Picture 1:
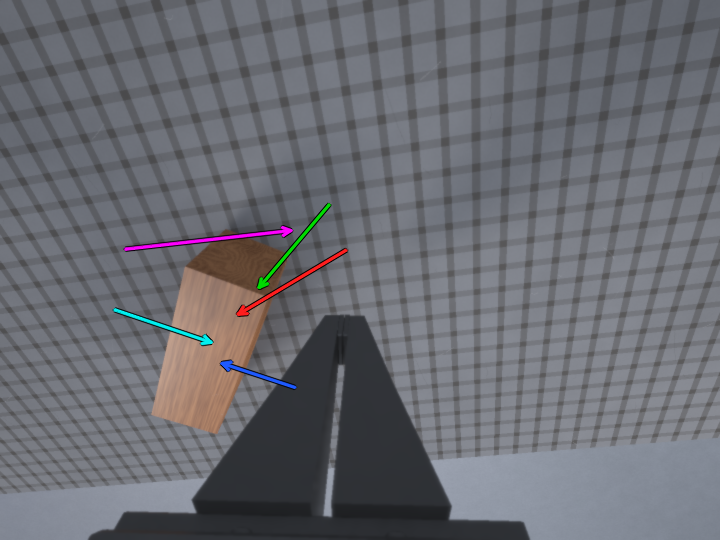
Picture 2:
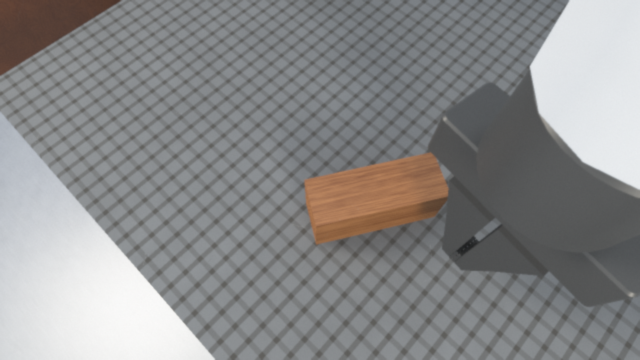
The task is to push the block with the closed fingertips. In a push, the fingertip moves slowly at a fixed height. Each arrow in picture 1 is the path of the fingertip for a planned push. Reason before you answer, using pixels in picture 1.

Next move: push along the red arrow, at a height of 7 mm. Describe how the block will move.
Center of mass: (221, 333)
Path: (345, 250) to (238, 314)
Looking along the push, its line passes 1 mm left of the center of mass.
The fingertip meets that side 57° from head-on, so it slides along it, and the force ends up right of the center of mass.
That turns it counterclockwise.
Answer: It slides, and turns counterclockwise by about 25° (seen from above).
